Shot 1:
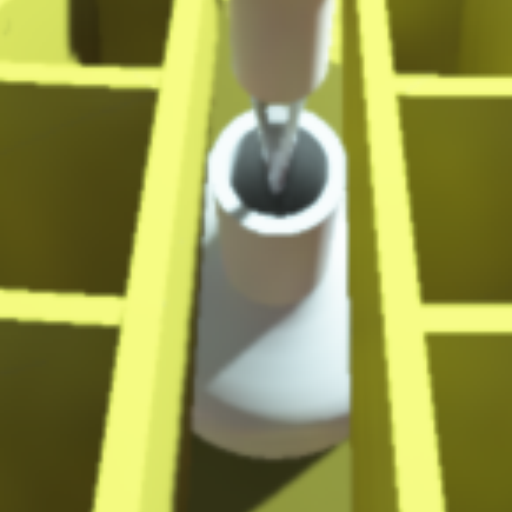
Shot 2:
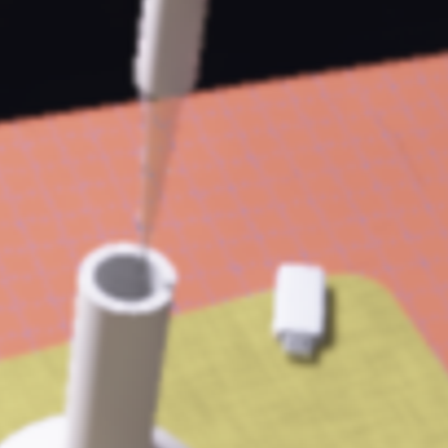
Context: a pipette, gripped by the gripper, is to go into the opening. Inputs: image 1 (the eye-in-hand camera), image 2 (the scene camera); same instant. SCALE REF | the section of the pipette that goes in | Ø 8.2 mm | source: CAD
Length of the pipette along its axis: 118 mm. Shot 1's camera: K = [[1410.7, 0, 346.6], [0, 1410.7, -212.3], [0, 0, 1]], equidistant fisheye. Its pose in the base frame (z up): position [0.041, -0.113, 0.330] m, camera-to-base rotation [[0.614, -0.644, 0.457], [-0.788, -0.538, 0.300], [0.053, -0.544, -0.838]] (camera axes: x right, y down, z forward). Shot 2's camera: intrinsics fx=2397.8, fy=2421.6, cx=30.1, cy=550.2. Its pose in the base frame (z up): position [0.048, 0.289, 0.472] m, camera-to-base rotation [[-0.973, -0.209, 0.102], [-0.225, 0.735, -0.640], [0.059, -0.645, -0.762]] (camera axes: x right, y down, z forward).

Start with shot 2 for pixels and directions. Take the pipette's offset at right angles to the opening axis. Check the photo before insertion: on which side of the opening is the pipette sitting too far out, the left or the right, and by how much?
The right, 2.6 mm
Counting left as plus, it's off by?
-2.6 mm
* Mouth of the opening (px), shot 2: (127, 277)
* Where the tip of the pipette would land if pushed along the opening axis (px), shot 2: (141, 274)
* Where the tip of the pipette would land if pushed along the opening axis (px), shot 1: (276, 188)
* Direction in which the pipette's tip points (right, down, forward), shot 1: [-0.05, 0.55, 0.84]
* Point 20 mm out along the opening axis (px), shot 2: (136, 204)
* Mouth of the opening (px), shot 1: (278, 169)
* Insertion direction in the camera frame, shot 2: [-0.06, 0.64, 0.76]
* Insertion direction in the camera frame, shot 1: [-0.05, 0.54, 0.84]
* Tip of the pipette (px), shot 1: (276, 187)
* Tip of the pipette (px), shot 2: (141, 274)
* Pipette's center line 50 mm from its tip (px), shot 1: (279, 60)
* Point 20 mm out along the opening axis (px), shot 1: (279, 124)
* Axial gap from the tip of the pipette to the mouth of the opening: 0.0002 m
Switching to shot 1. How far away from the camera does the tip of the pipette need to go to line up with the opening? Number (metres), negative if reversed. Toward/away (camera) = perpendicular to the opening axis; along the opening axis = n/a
0.0030
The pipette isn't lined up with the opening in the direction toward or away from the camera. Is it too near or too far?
Too near
